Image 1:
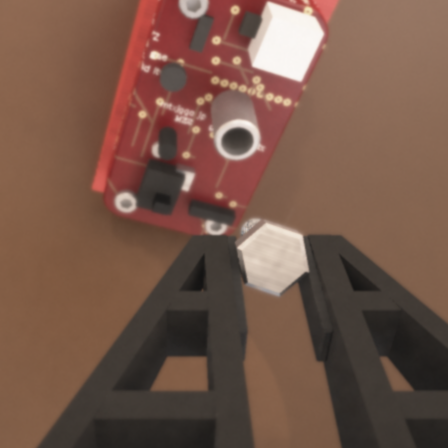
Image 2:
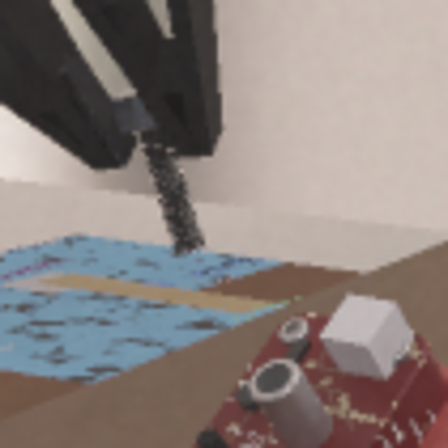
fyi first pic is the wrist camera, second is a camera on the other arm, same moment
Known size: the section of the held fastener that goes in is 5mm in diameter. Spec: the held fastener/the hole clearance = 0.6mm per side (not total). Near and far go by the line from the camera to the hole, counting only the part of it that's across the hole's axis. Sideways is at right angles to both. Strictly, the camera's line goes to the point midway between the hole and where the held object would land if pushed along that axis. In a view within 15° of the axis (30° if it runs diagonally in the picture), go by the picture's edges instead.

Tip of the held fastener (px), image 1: [256, 234]
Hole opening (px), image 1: [237, 141]
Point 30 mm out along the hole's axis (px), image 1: [253, 241]
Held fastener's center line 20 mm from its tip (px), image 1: [270, 256]
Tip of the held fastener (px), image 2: [190, 250]
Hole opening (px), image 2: [273, 378]
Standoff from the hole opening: 28.2 mm
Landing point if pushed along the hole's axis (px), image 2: [276, 378]
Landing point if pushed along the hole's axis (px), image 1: [240, 141]
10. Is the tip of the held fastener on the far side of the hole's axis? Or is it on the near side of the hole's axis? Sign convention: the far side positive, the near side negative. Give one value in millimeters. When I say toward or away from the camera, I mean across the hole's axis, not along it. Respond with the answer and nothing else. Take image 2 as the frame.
-0.4
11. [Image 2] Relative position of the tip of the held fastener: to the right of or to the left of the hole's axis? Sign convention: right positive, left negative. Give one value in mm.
0.5
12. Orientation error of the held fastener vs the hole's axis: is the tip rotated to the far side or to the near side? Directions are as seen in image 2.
Near side
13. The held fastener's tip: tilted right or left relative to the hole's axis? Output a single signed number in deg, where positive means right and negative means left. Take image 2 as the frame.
-17
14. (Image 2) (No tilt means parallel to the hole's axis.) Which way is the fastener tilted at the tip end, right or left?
Left
